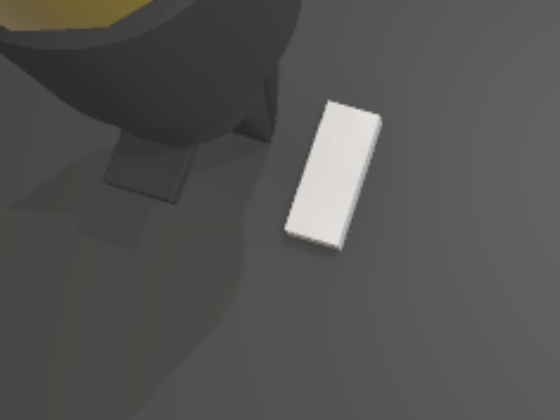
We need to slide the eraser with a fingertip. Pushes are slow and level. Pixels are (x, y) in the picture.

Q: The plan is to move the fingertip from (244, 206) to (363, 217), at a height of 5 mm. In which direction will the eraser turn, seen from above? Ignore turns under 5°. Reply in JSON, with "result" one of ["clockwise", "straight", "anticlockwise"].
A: {"result": "anticlockwise"}
